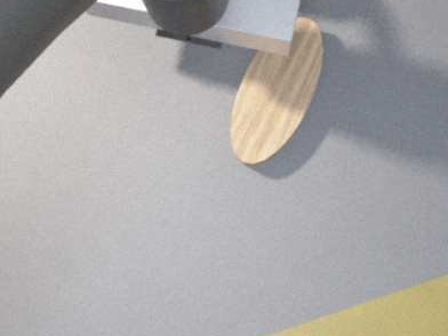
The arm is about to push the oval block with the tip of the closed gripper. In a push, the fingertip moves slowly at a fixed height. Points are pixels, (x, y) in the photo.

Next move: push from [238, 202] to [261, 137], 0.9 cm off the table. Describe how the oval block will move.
It slides along with almost no turn.
